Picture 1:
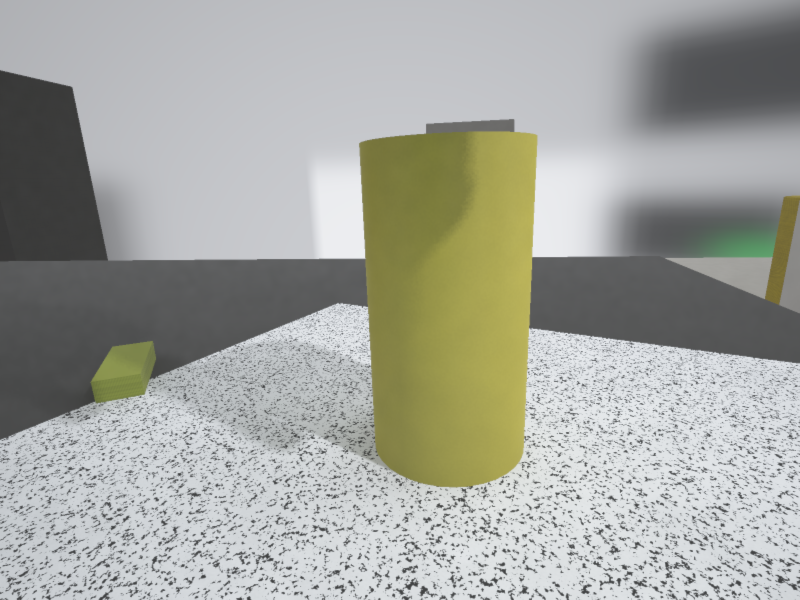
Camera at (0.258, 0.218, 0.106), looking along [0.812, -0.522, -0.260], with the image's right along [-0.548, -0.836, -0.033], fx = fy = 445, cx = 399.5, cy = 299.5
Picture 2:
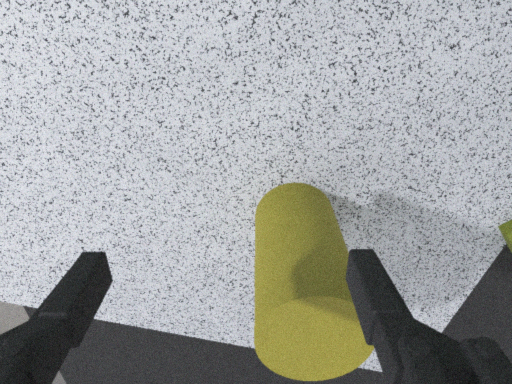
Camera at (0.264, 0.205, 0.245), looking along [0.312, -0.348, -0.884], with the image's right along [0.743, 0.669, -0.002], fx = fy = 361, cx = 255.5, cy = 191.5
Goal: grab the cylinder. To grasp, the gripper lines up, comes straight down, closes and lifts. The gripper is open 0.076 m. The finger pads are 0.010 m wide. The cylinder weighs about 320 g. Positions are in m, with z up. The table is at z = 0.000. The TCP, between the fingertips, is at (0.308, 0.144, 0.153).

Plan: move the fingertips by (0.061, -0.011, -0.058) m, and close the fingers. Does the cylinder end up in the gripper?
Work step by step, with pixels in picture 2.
Open fingertips: (239, 267) and (384, 266)
Their height above the table: 0.096 m
Way in: clear.
The fingers overlap it by 0.023 m from their tips.
They meet a corner or a slope.
That's too steep for friction to hold.
Answer: No.

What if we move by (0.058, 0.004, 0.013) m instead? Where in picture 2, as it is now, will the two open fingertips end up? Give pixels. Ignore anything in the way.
(254, 376) and (481, 374)

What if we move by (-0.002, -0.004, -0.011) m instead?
(110, 251) and (328, 249)
